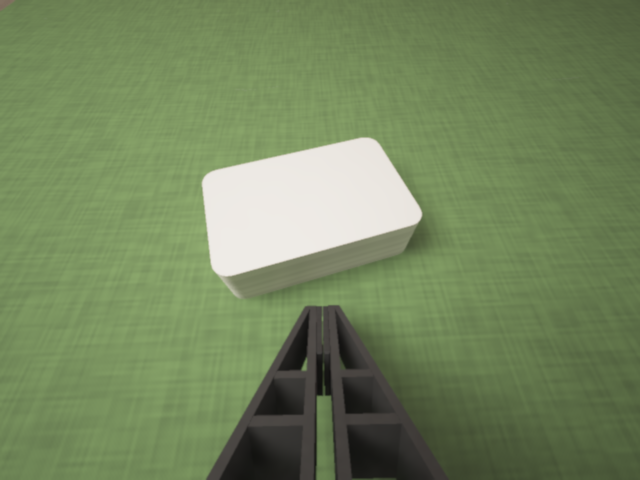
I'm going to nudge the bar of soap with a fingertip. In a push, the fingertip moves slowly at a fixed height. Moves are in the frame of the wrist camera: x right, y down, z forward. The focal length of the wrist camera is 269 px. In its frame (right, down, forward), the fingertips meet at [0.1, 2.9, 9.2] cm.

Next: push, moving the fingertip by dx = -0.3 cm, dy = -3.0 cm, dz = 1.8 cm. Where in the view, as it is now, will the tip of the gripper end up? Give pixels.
[316, 237]

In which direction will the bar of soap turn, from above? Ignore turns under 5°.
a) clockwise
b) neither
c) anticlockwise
b
